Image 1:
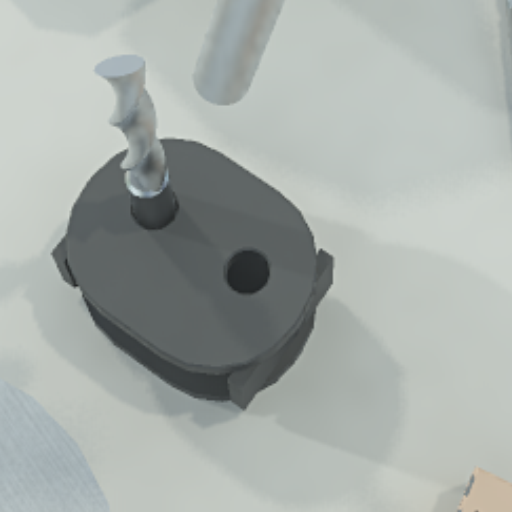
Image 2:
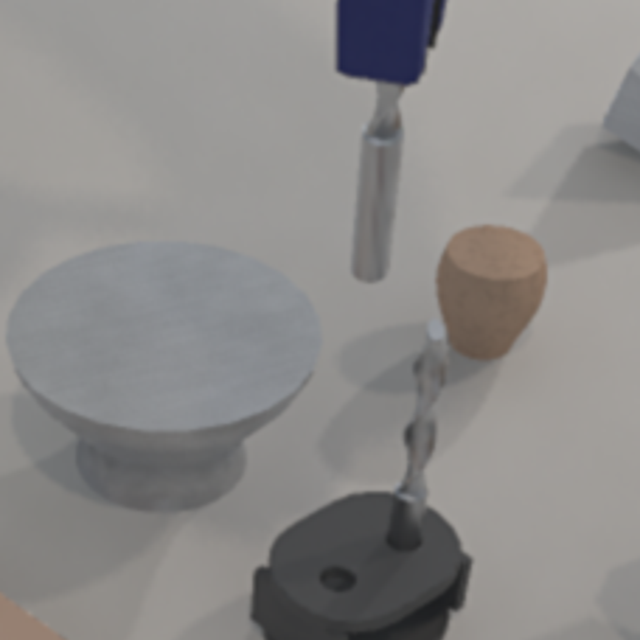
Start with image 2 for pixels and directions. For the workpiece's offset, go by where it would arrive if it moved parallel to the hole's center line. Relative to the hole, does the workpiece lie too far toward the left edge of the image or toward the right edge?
It lies too far toward the left edge.
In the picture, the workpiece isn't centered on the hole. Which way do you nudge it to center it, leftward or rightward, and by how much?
Rightward, 0.9 mm
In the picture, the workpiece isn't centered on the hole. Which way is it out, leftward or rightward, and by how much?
Leftward, 0.9 mm
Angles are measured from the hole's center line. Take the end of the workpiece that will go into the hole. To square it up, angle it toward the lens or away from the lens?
Toward the lens
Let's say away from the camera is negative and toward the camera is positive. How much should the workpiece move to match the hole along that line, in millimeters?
+0.8 mm
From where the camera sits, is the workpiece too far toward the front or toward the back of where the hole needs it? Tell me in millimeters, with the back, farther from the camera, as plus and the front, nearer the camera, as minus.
+0.8 mm
